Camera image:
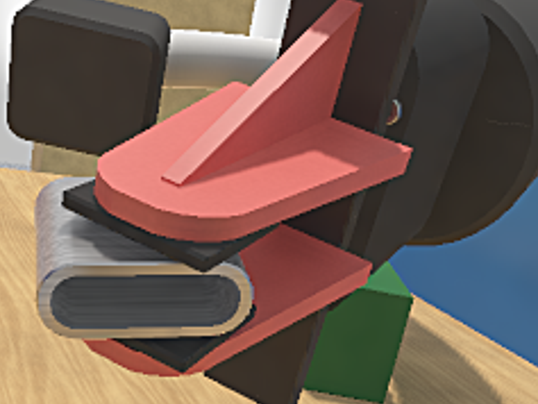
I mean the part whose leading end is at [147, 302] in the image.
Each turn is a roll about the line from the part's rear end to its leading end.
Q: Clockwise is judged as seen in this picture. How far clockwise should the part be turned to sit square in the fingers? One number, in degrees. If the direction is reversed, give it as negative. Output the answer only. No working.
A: 6
